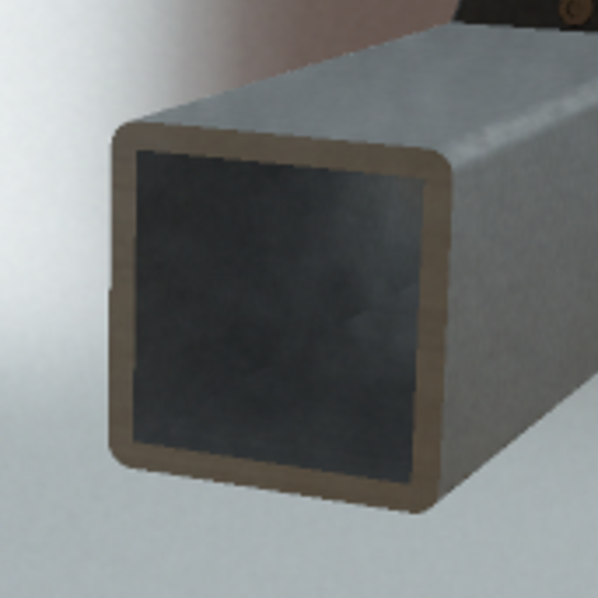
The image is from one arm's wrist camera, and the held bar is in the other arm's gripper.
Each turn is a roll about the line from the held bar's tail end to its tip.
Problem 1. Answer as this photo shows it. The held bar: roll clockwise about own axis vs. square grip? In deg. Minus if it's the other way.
7

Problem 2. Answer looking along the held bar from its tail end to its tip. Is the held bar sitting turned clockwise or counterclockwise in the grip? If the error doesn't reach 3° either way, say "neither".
Counterclockwise

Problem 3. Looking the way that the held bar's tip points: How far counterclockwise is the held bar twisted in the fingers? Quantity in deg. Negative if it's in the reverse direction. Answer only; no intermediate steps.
7

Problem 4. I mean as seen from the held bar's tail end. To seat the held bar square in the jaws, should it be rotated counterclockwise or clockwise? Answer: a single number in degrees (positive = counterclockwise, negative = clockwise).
-7
